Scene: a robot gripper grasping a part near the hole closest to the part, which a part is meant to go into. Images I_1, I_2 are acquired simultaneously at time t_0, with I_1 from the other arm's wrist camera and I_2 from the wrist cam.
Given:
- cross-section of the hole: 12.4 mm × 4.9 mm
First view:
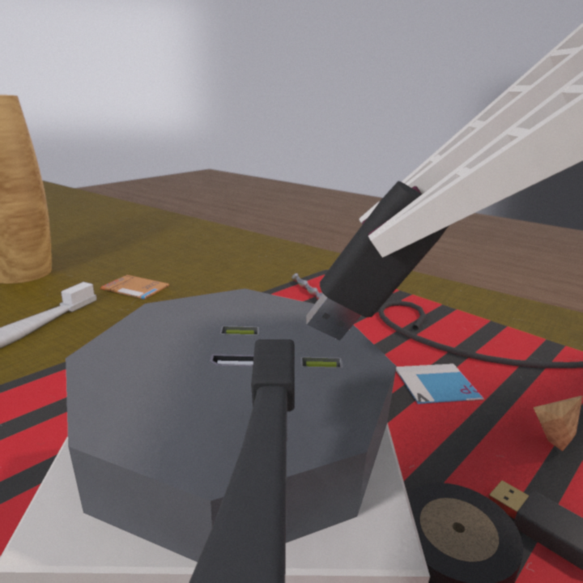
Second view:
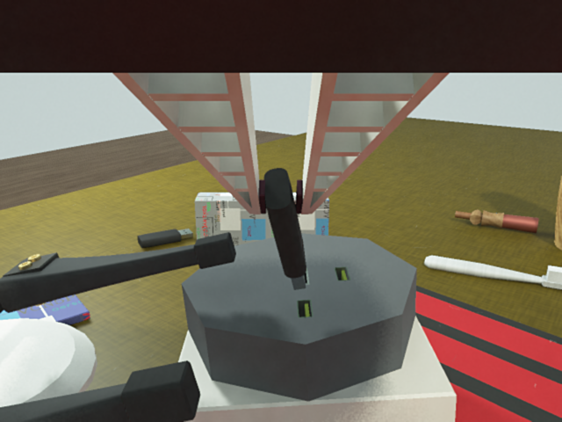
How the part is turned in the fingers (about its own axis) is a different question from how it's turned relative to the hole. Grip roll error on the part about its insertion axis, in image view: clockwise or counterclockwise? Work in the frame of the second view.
counterclockwise
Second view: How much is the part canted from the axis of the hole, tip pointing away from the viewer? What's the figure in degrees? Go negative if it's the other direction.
28.9
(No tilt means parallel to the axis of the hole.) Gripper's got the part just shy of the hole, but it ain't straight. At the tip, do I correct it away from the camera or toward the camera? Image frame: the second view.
Toward
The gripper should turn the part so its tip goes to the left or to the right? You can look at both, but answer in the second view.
So the tip goes to the left.
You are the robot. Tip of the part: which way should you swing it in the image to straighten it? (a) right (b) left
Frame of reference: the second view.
b
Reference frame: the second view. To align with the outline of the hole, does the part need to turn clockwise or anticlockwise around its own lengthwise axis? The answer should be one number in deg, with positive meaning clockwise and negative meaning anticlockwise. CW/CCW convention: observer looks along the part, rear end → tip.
0.0
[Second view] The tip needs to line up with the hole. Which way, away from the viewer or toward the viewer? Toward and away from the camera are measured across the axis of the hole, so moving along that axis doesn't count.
toward
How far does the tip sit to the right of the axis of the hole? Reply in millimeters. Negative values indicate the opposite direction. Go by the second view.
-2
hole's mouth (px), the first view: (321, 362)
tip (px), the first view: (322, 328)
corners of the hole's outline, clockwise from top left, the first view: (302, 357), (340, 358), (342, 367), (302, 366)
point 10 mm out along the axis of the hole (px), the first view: (324, 335)
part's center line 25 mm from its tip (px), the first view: (372, 267)
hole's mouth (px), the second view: (304, 308)
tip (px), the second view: (298, 276)
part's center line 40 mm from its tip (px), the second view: (281, 205)
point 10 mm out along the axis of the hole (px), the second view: (303, 285)
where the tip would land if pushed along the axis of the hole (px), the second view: (300, 307)
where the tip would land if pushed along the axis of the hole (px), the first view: (319, 365)
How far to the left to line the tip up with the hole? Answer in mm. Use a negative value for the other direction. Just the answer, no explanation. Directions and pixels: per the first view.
-1
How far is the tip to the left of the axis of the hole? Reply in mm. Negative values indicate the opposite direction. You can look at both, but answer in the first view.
1
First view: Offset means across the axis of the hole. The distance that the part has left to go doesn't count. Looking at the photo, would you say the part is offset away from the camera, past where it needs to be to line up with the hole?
No
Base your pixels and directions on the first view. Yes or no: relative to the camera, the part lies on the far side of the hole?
No
